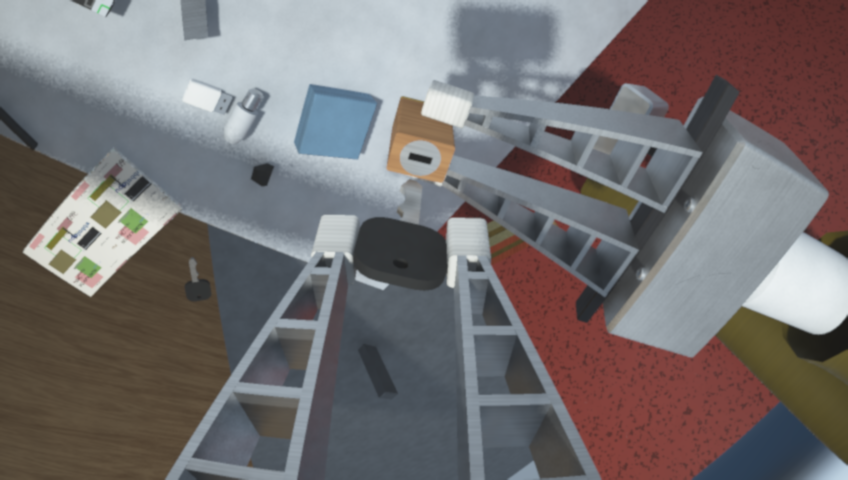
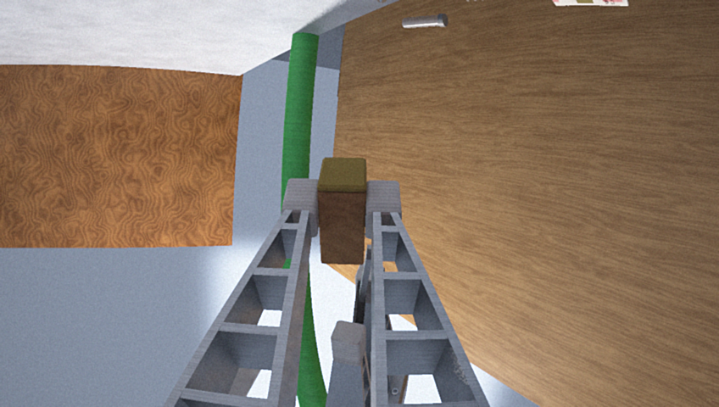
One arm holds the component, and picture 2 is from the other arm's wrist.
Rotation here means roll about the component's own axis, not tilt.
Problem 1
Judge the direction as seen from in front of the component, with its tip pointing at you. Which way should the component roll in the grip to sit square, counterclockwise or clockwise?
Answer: Clockwise
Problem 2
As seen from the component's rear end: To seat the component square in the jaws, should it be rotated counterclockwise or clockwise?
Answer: Counterclockwise
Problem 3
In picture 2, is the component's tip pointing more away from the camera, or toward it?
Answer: Toward
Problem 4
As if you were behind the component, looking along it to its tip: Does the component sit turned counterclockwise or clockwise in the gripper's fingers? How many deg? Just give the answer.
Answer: Clockwise, 13°
